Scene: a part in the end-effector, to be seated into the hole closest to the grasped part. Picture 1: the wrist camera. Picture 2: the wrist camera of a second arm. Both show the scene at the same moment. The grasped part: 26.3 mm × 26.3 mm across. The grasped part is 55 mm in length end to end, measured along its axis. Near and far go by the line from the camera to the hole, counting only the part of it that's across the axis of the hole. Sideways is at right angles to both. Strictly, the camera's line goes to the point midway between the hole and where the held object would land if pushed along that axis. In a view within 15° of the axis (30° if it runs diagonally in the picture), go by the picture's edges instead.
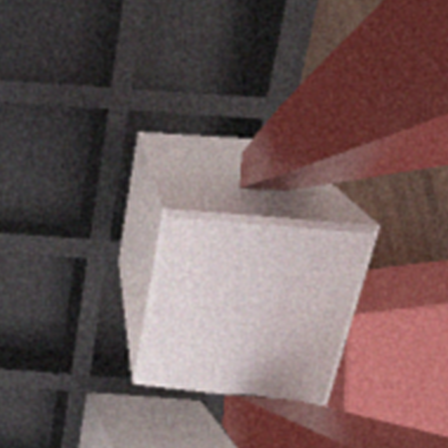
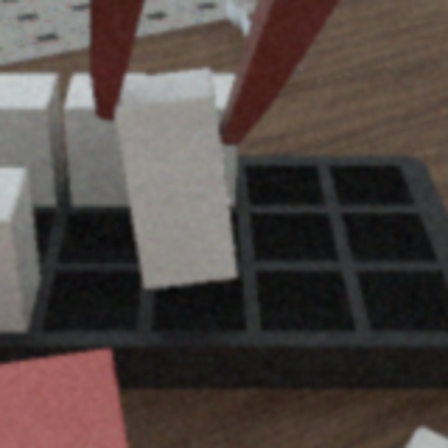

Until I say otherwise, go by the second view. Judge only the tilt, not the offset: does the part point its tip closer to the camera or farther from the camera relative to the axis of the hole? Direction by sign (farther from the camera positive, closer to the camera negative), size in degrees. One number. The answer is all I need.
-9
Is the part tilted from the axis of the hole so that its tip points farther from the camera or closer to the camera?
Closer
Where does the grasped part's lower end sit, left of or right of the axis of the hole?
Left
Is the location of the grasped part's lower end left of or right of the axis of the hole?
Left
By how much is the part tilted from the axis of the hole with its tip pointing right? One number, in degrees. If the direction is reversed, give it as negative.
7
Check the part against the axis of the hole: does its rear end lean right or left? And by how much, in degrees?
7 deg left
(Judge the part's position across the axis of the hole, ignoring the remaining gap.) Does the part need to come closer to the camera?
Yes.
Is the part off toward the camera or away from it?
away
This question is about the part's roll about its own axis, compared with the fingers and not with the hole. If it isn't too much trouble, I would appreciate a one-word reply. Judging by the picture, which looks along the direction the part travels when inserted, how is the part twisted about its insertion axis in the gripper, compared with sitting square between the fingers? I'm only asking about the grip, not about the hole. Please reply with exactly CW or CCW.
CW
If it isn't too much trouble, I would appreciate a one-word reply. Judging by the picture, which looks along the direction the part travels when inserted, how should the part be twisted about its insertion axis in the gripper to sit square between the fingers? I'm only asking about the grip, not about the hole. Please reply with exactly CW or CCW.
CCW
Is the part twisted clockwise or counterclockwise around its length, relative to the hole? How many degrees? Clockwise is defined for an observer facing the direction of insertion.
1 deg counterclockwise
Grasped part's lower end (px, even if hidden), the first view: [196, 203]
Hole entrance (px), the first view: [184, 181]
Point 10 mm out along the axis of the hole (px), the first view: [198, 188]
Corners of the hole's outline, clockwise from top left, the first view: [128, 109], [263, 118], [236, 249], [109, 241]
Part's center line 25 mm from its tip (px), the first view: [215, 242]
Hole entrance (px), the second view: [198, 299]
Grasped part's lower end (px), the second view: [190, 262]
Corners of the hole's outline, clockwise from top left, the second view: [155, 270], [242, 270], [246, 331], [151, 331]
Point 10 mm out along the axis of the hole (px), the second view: [198, 273]
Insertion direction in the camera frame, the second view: [0.00, 0.86, 0.50]
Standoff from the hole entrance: 13.6 mm
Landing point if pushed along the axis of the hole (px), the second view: [190, 297]
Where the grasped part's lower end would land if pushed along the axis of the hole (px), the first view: [176, 193]
